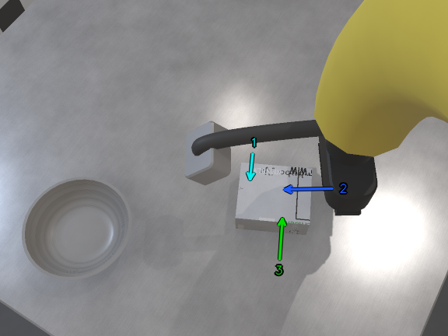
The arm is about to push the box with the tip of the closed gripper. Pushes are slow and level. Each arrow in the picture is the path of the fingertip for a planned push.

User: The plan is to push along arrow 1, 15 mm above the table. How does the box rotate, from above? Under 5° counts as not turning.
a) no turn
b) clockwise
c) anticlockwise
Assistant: c
